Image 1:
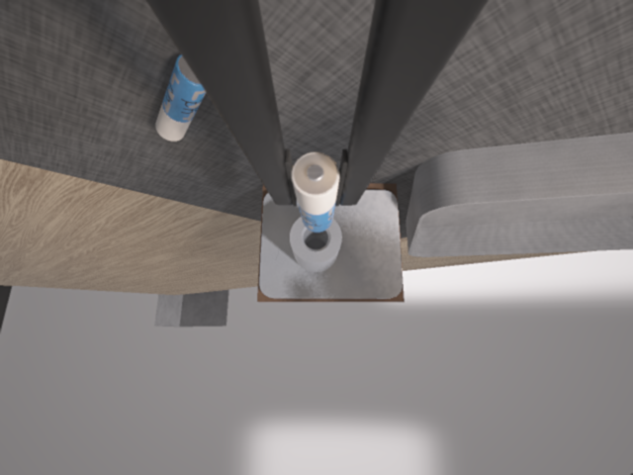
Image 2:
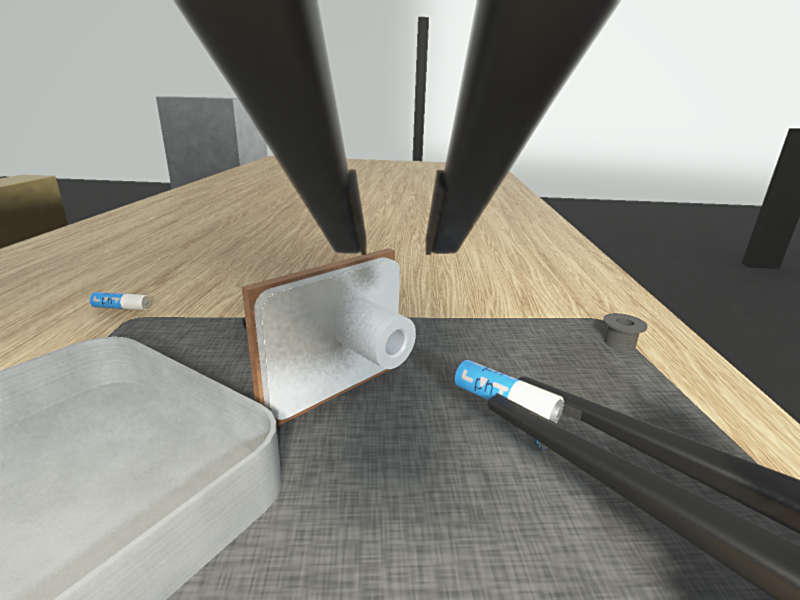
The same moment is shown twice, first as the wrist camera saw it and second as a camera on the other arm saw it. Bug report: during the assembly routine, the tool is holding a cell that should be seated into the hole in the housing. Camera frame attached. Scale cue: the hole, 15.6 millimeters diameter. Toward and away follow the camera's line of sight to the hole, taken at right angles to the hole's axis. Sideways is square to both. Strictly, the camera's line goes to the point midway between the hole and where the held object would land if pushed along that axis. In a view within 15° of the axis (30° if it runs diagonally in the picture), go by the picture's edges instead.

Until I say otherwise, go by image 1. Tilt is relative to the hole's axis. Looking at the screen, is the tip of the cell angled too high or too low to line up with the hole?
Too high
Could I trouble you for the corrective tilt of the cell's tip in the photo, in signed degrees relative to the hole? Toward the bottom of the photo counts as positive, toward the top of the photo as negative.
+4°
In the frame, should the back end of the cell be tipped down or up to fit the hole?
up
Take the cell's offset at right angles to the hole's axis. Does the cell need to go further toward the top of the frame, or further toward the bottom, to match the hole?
Further toward the top
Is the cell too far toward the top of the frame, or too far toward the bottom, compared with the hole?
Too far toward the bottom
